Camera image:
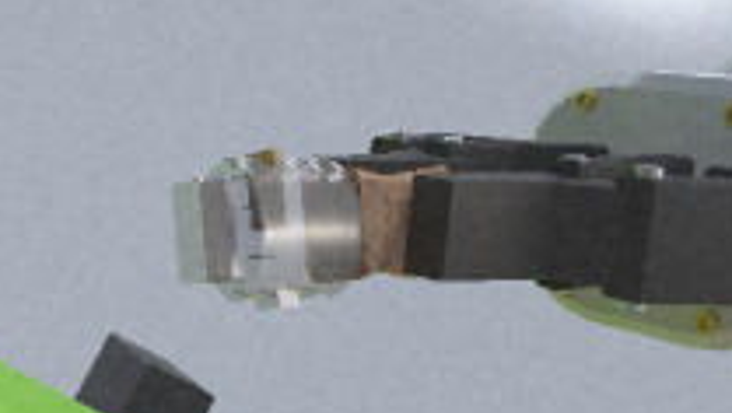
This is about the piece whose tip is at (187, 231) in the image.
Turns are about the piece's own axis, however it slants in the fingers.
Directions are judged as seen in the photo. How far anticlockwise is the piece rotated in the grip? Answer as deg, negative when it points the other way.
15
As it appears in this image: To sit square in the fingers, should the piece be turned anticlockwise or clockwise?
clockwise
